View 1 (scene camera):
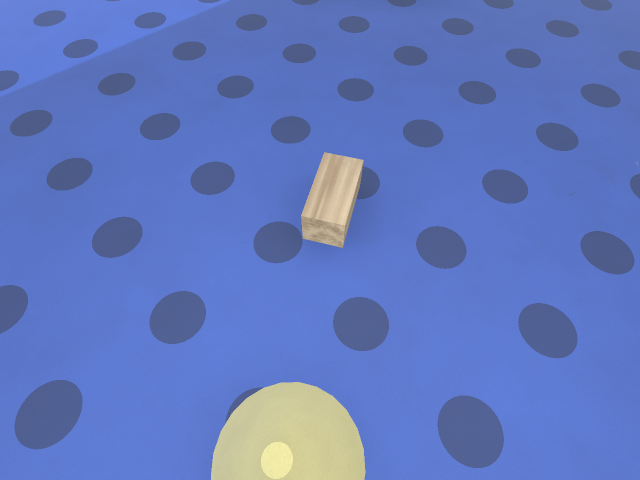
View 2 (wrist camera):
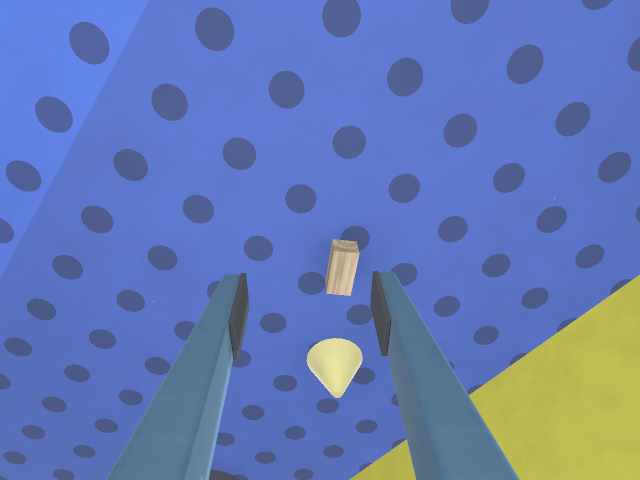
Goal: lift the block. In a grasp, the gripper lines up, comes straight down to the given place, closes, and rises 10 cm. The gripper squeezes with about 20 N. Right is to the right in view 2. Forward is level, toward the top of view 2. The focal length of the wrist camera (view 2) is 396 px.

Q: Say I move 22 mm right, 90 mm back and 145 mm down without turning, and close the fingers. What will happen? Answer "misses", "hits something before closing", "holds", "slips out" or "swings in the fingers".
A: holds

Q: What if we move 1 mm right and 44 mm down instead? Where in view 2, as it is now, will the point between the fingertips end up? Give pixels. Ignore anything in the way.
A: (311, 236)

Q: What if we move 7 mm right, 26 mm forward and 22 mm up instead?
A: (331, 263)

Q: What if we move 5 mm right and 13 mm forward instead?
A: (322, 262)

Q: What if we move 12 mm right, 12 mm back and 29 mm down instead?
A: (335, 273)

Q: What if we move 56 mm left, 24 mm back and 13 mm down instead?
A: (189, 317)

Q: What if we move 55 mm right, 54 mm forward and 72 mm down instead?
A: (416, 113)

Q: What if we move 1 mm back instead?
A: (309, 291)

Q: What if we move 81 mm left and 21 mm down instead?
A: (129, 263)
